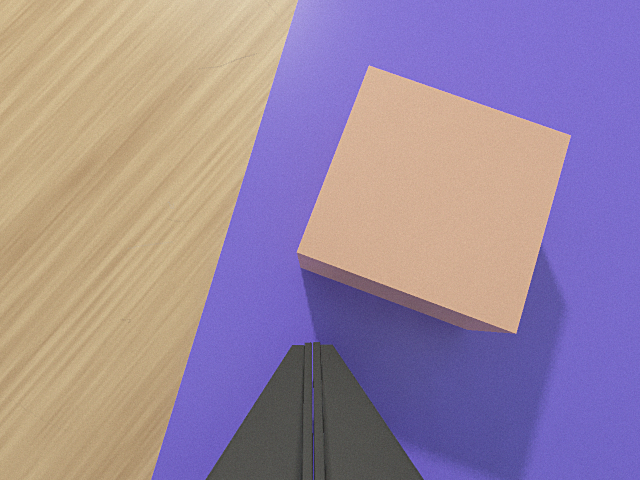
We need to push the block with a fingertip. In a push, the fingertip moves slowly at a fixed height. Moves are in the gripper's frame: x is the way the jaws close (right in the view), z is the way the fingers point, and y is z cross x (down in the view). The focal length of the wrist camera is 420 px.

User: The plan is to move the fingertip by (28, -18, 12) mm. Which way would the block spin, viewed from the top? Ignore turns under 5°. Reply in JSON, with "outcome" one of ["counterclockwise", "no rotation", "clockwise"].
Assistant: {"outcome": "counterclockwise"}
